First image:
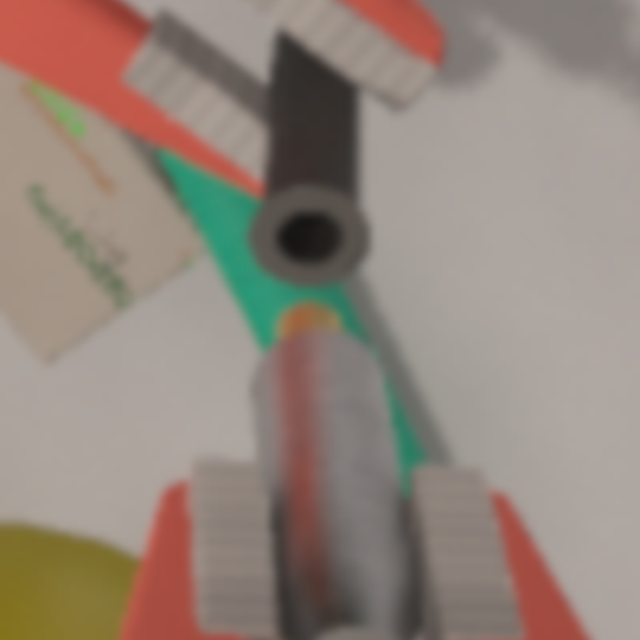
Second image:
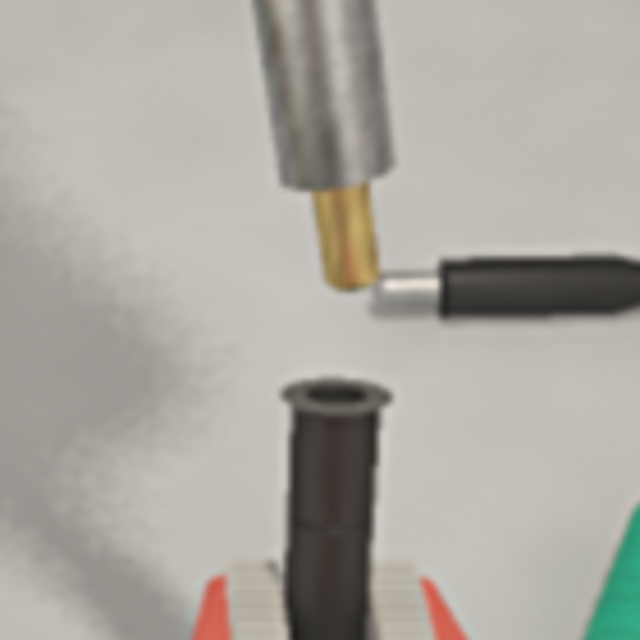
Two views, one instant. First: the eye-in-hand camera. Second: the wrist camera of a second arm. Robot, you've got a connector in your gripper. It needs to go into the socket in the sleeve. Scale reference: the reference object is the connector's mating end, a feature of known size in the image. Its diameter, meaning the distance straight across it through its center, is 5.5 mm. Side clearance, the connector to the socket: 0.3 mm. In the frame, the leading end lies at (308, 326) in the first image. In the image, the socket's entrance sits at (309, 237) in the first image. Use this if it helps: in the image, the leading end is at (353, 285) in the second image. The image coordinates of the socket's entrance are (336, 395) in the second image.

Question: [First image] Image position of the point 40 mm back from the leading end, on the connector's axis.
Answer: (342, 579)
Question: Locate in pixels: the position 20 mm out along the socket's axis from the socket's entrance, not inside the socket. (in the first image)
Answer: (304, 378)
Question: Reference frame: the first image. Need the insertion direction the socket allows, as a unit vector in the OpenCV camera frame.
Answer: [0.11, -0.67, 0.74]
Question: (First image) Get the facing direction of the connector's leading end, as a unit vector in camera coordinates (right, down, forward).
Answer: [0.04, -0.53, 0.85]
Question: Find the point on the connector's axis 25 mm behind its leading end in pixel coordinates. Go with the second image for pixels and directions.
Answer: (316, 19)
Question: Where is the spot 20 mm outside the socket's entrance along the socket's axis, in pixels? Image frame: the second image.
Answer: (346, 190)
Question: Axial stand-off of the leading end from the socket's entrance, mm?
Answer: 10.7 mm
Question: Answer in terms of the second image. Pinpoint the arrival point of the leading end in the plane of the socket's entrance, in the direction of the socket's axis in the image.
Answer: (348, 391)
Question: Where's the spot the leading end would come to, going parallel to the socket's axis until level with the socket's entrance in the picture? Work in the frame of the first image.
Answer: (311, 253)
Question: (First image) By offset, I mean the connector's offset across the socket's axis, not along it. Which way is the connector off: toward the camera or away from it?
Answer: Away from the camera, 1.7 mm.
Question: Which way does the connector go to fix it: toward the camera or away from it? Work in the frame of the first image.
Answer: Toward the camera, 1.7 mm.
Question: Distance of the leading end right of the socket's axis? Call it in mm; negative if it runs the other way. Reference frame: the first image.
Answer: 0.2
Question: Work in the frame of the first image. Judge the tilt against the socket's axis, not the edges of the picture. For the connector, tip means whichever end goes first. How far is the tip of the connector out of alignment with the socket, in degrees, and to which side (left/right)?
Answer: 4 degrees, left
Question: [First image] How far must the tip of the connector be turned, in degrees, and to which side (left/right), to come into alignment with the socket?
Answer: 4 degrees, right
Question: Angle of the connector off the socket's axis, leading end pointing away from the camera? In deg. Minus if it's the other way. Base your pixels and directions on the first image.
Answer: 10
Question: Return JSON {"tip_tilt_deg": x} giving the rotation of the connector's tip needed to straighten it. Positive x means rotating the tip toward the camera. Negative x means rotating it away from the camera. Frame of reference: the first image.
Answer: {"tip_tilt_deg": 10}
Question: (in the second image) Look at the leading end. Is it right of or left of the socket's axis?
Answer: right
